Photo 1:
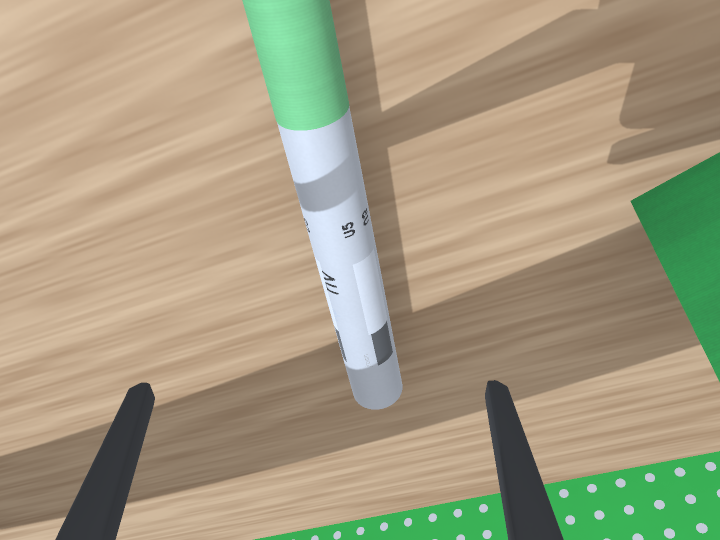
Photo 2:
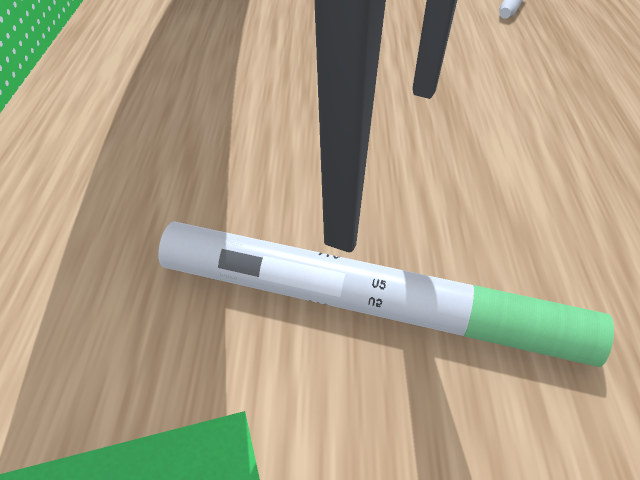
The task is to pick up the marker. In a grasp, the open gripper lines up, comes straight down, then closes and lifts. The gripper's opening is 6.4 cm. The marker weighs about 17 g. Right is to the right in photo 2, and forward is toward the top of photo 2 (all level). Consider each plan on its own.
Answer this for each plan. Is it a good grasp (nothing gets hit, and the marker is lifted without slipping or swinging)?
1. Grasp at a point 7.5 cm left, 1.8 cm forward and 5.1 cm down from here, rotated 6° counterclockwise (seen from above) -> No.
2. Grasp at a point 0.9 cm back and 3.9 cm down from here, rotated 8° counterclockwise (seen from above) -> No.
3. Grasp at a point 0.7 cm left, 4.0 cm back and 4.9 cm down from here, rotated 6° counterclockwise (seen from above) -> No.
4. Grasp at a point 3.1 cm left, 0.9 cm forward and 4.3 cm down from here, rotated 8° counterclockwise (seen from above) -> No.
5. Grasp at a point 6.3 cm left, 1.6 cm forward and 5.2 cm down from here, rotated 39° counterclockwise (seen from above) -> No.
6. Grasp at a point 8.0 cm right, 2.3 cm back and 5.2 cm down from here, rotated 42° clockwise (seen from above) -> No.
